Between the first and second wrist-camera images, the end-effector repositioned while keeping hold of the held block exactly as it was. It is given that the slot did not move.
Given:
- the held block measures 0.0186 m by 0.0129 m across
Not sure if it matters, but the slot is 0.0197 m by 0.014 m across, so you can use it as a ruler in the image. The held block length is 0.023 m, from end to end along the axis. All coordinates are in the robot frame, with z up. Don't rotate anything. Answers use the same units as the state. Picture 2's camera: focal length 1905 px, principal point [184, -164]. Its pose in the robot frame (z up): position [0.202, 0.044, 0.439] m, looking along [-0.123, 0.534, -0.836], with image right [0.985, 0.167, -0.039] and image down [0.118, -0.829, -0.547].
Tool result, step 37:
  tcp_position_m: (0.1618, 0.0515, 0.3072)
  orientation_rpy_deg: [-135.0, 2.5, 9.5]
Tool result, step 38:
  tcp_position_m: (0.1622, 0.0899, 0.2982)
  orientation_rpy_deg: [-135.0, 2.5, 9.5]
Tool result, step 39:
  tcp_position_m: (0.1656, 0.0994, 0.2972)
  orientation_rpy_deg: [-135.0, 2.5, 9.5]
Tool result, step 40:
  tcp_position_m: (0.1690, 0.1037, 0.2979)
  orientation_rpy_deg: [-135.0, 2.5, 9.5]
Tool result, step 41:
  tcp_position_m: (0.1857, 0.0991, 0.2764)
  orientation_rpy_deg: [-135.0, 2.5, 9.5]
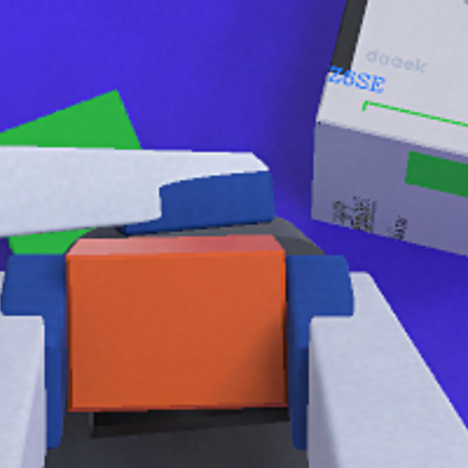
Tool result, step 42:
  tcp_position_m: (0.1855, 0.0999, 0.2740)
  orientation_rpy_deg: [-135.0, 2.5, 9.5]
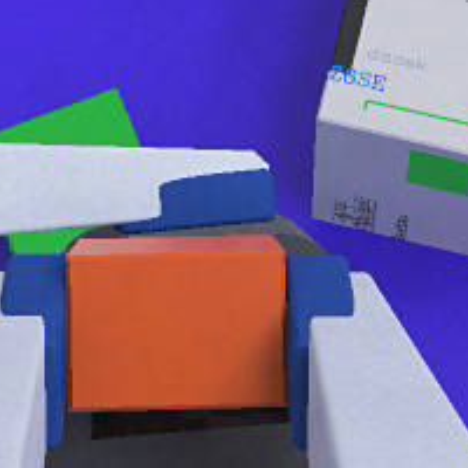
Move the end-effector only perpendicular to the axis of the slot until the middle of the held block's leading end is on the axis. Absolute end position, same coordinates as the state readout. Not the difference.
(0.1870, 0.0957, 0.2719)

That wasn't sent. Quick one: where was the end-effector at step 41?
(0.1857, 0.0991, 0.2764)
